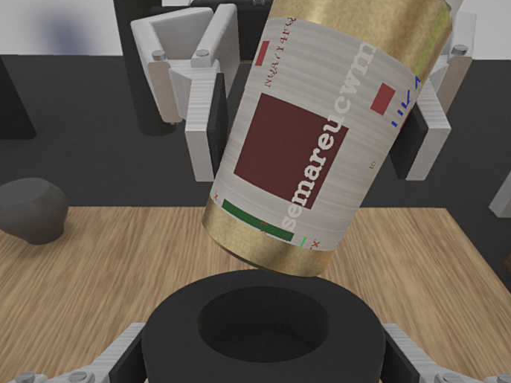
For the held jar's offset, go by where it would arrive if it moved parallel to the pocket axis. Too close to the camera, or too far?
Too far.
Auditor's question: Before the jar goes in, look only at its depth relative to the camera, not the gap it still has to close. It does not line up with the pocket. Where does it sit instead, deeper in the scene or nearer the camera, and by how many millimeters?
Deeper in the scene, 3.6 mm
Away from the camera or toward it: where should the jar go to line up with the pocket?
Toward it
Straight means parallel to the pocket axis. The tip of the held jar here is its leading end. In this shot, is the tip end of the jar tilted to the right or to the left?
It's tilted to the left.
